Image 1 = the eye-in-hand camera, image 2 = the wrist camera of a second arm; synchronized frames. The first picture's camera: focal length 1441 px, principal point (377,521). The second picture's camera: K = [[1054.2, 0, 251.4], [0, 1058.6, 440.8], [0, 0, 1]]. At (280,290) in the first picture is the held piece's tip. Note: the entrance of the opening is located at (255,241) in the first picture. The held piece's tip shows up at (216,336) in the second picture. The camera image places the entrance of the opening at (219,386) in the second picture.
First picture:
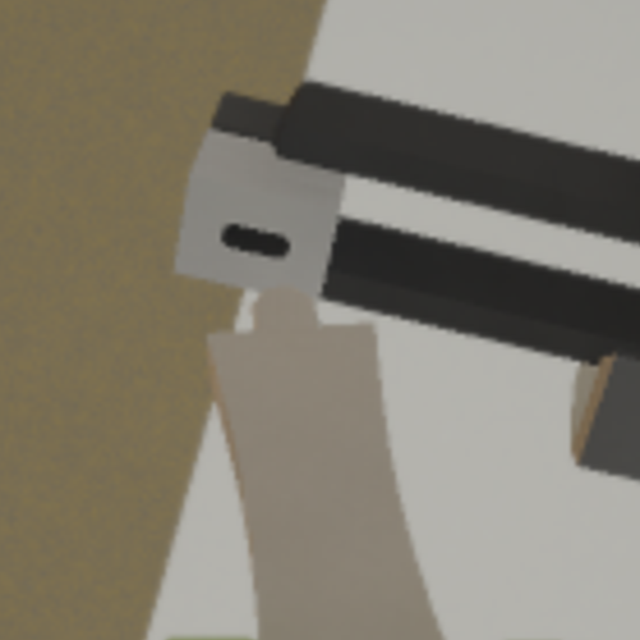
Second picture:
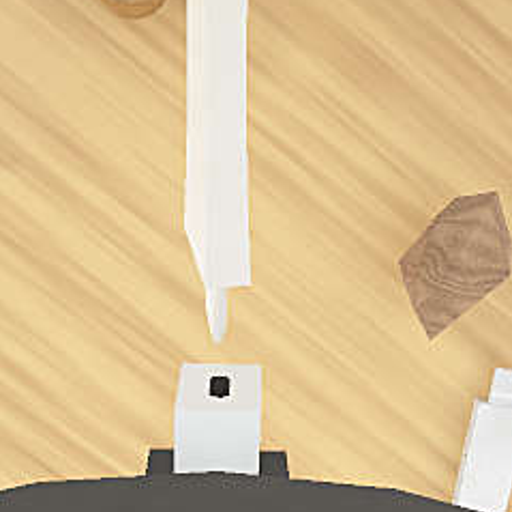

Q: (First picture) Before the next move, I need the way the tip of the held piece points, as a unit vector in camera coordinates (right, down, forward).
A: [-0.14, -0.61, 0.78]
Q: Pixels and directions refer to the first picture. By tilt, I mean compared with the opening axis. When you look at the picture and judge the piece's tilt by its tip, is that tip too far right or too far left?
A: The tip is too far left.
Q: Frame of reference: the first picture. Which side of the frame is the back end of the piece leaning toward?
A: Right
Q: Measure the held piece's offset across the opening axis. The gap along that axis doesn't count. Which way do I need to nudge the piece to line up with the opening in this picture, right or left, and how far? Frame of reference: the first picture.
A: Left, 3.2 mm
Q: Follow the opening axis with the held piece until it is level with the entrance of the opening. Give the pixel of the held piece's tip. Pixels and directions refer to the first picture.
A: (289,253)
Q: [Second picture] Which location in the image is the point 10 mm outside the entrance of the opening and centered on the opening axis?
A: (221,306)
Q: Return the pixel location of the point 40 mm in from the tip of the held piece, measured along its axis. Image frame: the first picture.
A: (337,591)
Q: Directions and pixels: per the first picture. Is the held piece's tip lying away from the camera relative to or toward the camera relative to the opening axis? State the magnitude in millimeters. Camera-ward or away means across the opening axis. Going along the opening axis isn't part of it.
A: Away, 0.3 mm
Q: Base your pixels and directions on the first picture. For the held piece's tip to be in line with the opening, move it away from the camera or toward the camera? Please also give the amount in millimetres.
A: Toward, 0.3 mm
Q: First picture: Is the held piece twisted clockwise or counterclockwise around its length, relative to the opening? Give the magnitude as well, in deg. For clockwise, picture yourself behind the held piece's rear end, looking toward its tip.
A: Counterclockwise, 13°
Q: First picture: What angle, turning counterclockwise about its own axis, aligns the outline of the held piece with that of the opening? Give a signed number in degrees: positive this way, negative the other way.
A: -13
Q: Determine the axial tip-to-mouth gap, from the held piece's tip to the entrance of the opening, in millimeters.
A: 7.6 mm
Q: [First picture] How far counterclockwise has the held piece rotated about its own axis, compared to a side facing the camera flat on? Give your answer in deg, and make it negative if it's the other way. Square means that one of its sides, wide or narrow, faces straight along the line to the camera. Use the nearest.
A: -8
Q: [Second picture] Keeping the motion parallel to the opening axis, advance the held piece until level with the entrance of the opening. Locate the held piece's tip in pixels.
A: (215,397)
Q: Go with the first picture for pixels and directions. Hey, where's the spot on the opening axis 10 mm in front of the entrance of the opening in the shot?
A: (241,290)
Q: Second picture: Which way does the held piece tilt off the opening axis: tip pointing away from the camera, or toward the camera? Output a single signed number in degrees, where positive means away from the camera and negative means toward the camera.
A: 12
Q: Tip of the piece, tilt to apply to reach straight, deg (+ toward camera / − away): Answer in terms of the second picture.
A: 12°
